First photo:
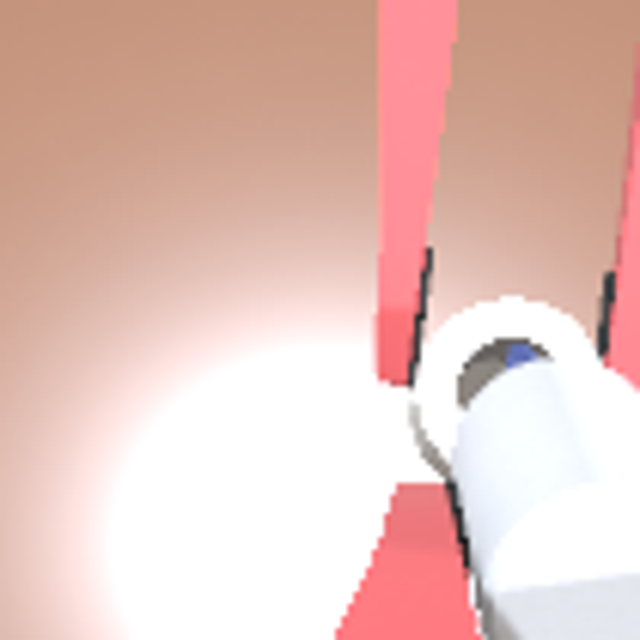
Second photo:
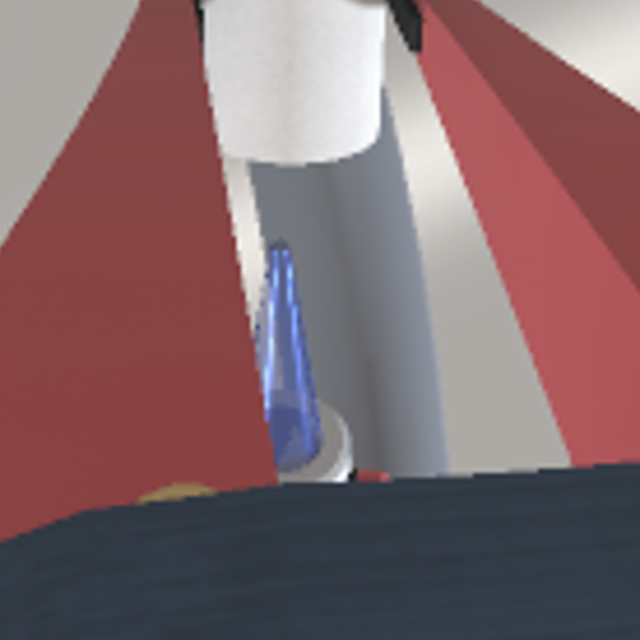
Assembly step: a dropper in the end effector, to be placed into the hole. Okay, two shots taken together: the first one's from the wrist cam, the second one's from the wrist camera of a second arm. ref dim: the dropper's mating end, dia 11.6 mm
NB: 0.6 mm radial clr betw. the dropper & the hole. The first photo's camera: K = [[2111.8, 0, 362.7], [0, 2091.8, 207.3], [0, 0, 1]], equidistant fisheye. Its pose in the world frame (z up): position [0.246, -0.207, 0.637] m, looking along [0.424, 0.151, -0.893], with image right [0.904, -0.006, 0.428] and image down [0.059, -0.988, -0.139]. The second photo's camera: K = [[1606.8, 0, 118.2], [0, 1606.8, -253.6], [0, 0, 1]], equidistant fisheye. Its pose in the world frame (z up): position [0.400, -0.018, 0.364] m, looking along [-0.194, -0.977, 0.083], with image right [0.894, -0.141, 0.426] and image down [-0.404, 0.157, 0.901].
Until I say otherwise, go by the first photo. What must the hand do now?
Swing the dropper's rear end 19° toward the top of the picture, pivoting on its tip. Move the dropper 3.4 mm toward the bottom of the picture. Then push it straight in.
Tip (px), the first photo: (518, 353)
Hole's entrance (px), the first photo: (511, 391)
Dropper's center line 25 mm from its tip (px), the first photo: (541, 417)
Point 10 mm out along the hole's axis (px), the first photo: (517, 386)
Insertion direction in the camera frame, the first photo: [0.00, 0.14, 0.99]
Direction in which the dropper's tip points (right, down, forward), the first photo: [-0.02, -0.18, 0.98]
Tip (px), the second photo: (279, 246)
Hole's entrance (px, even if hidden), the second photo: (286, 126)
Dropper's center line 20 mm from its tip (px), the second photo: (279, 355)
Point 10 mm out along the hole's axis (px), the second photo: (283, 203)
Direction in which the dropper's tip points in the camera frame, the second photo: [-0.06, -0.88, -0.47]
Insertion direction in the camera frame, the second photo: [0.00, -0.99, -0.17]
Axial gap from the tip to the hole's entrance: 14.1 mm
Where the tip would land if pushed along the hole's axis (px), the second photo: (284, 137)
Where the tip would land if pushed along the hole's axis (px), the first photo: (510, 362)
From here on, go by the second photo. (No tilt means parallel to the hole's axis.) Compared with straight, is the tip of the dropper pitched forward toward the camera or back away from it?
The tip is pitched forward toward the camera.
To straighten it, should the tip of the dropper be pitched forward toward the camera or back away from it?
The tip should be pitched back away from the camera.
